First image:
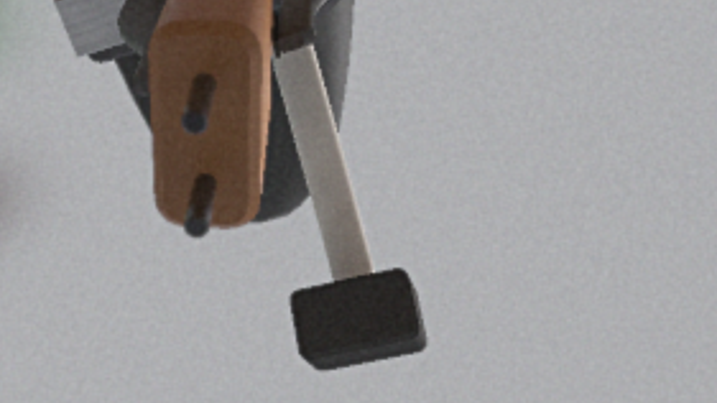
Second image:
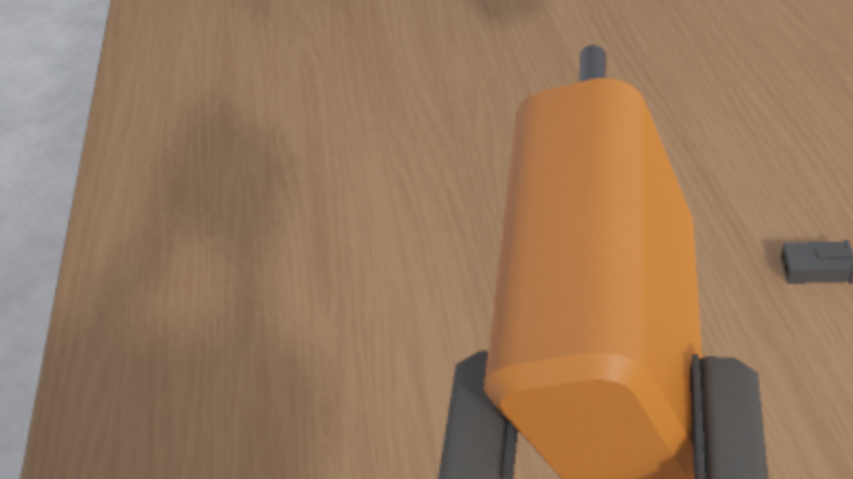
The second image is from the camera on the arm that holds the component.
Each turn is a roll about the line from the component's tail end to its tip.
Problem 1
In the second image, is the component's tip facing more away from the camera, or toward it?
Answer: Away

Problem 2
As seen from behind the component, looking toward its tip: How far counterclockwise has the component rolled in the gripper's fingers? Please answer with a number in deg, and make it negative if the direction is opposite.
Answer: 19
